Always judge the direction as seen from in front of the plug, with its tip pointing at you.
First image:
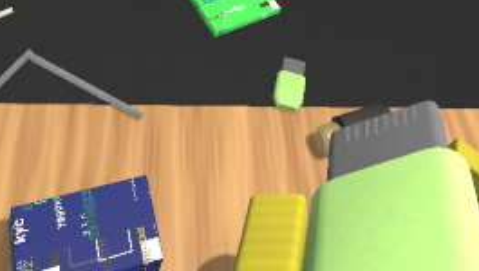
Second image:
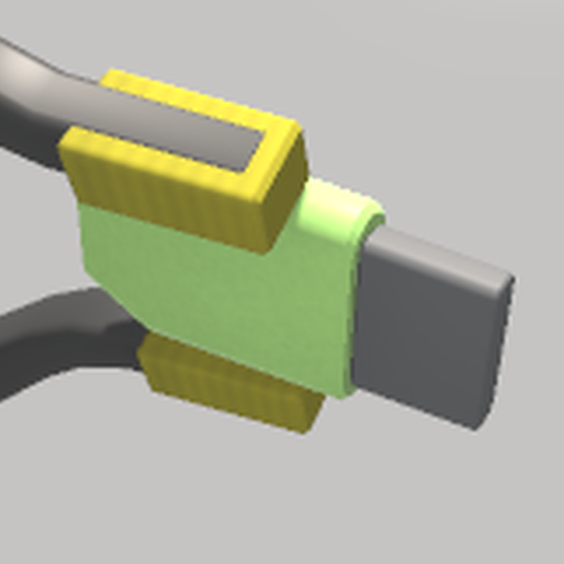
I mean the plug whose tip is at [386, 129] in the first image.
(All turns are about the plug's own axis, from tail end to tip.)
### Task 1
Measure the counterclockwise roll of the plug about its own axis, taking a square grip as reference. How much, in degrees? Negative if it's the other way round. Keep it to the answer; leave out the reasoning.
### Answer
-18
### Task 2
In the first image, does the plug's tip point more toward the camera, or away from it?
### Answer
Away
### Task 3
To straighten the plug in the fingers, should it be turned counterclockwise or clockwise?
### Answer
Counterclockwise
